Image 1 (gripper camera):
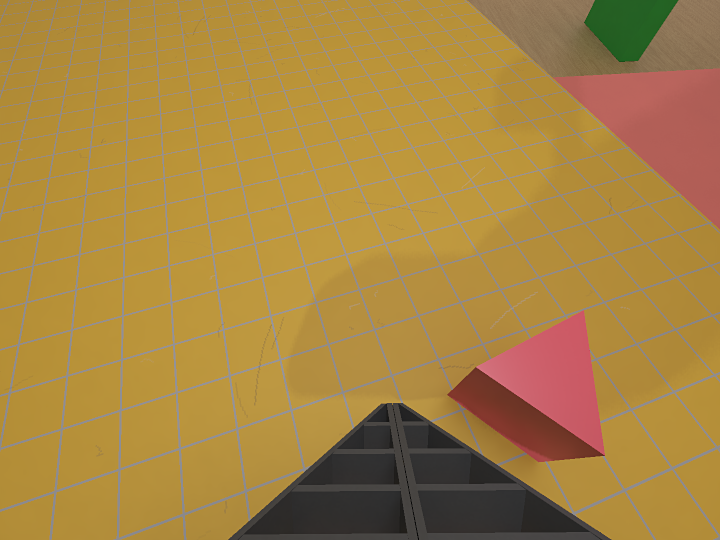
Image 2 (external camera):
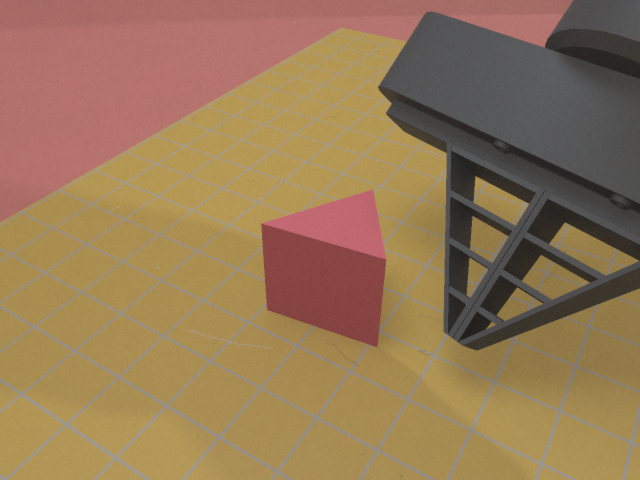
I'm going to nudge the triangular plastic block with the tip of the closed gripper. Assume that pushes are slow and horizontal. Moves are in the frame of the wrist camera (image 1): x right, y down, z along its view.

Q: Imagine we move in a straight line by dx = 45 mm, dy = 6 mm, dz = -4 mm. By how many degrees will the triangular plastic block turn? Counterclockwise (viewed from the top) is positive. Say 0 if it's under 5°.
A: 19
